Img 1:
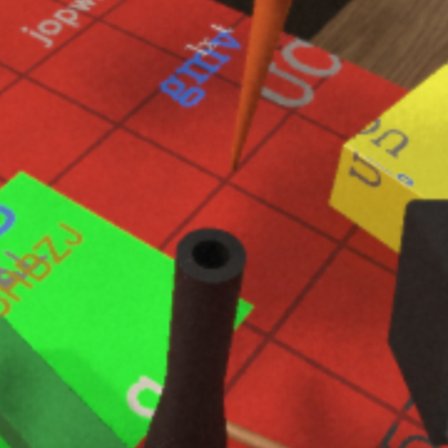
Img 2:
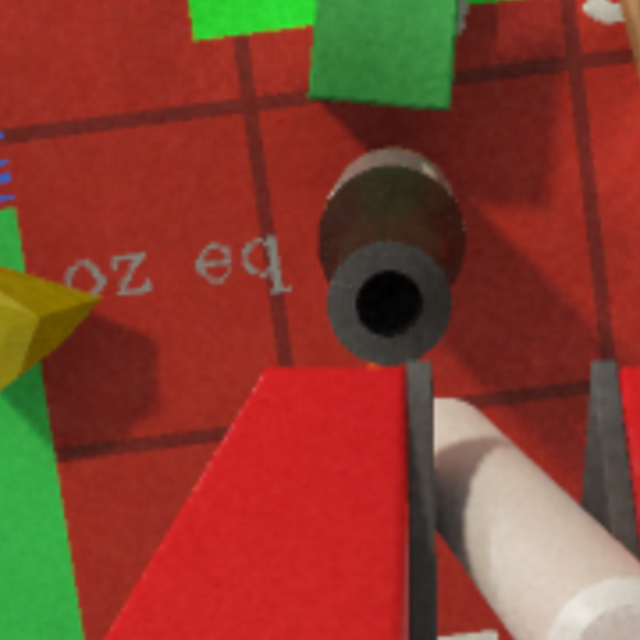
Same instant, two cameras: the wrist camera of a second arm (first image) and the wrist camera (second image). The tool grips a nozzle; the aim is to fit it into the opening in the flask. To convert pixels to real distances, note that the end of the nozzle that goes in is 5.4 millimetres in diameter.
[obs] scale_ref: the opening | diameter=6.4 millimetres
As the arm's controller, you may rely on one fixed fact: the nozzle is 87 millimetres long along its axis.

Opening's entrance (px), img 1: (210, 254)
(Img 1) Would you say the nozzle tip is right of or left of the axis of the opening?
Right
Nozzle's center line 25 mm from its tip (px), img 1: (268, 21)
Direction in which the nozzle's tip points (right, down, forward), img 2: [-0.15, -0.17, 0.97]
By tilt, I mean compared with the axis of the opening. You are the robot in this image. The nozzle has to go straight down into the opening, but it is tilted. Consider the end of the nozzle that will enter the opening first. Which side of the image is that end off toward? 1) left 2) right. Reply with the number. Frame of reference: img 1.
1
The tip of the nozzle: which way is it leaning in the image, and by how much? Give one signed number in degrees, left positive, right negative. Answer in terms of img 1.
5°
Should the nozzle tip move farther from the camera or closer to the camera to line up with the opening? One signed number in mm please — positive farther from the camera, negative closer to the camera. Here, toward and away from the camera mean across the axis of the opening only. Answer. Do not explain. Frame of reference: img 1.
+3
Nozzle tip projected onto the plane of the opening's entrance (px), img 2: (375, 334)
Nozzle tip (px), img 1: (232, 168)
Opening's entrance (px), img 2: (389, 303)
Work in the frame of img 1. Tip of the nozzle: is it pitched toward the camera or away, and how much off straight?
Toward, 6°
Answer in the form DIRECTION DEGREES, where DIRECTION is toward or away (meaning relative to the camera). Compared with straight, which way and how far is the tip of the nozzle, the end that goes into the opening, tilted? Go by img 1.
toward 6
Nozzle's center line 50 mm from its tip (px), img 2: (478, 490)
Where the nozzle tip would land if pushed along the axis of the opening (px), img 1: (219, 268)
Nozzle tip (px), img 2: (372, 369)
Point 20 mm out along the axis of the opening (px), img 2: (388, 330)
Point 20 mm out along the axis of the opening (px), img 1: (221, 168)
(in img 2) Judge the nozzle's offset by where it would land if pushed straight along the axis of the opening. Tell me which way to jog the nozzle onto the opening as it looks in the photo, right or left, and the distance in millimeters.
Right, 1 millimeter
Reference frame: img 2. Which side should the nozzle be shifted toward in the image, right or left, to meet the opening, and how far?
Right, 1 mm
